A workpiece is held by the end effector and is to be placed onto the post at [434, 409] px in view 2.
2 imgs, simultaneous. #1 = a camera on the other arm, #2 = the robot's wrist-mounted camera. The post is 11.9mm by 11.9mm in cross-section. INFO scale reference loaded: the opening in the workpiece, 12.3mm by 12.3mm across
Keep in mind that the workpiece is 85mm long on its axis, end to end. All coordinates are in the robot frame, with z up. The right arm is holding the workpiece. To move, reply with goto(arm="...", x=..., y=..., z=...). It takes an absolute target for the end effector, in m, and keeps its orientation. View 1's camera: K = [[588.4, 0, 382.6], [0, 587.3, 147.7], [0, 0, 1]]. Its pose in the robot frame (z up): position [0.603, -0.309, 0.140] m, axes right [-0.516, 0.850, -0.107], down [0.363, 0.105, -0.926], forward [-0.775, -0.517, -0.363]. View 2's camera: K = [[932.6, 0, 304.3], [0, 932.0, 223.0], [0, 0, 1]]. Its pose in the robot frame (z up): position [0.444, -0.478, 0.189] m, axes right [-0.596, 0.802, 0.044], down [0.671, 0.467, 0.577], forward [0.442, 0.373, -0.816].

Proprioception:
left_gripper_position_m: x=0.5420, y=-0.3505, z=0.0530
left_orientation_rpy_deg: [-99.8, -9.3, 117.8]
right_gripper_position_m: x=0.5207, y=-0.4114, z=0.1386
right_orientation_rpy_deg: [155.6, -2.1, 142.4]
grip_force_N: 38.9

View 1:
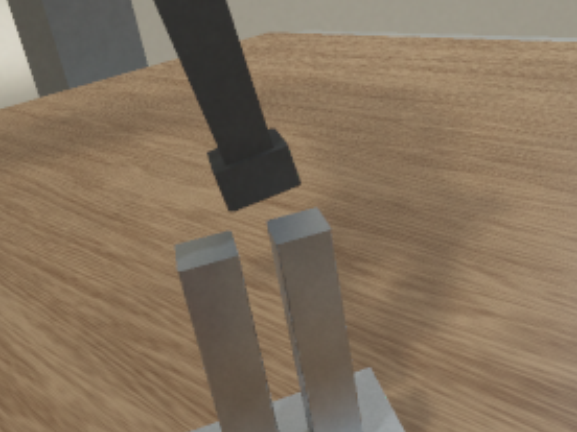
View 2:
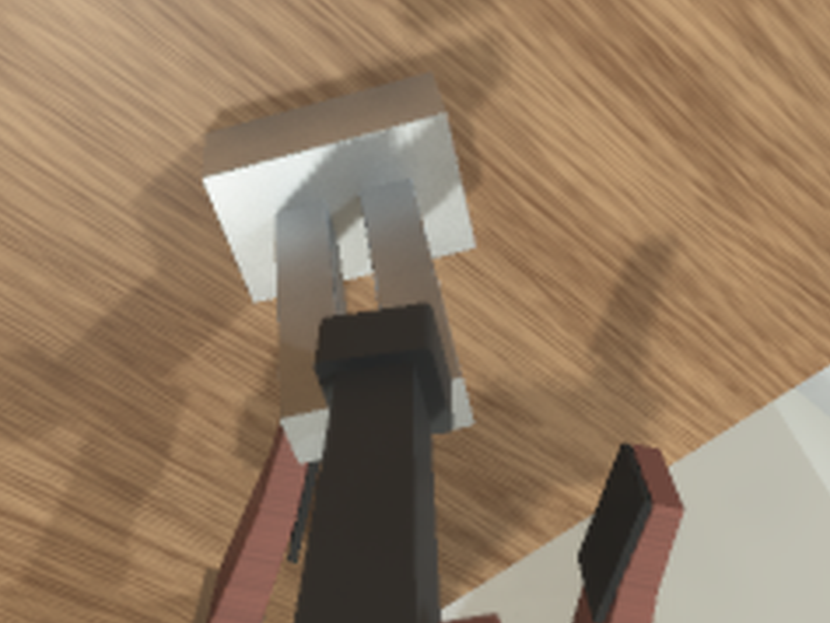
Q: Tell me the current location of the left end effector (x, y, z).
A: x=0.5420, y=-0.3505, z=0.0530
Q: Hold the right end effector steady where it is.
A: goto(arm="right", x=0.5207, y=-0.4114, z=0.1386)
